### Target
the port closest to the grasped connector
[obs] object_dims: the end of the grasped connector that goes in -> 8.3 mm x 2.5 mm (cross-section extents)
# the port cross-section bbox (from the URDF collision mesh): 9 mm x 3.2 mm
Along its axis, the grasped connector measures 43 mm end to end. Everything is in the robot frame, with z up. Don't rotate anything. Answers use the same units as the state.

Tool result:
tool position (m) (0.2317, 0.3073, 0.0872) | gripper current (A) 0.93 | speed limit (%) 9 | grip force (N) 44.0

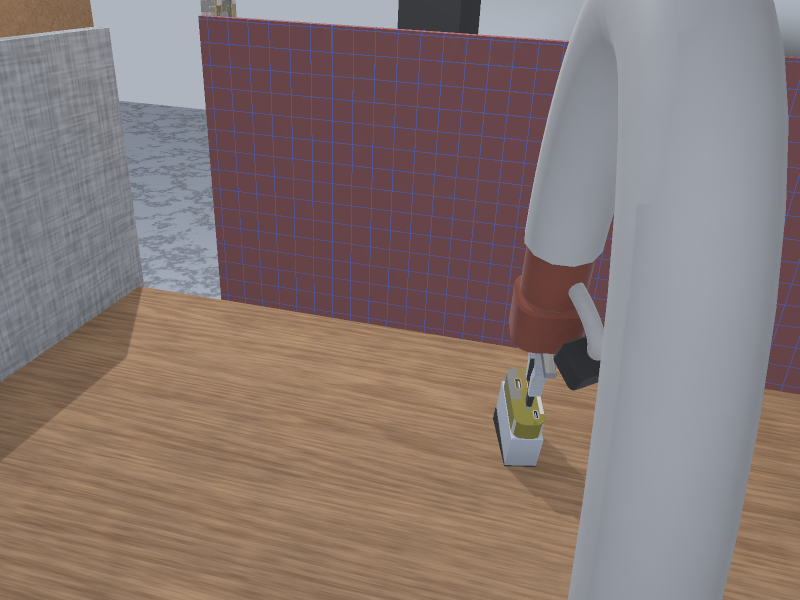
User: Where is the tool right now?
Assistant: (0.2317, 0.3073, 0.0872)
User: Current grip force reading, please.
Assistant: 44.0 N
